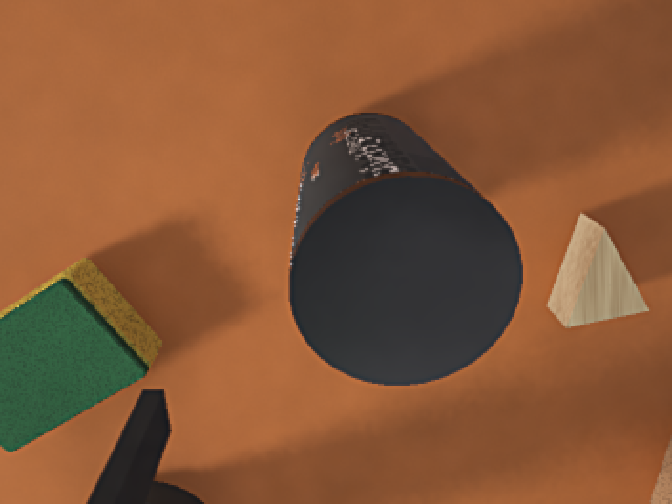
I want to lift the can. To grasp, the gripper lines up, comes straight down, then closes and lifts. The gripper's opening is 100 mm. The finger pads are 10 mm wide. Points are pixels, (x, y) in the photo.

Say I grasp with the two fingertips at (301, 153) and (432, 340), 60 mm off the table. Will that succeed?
Yes
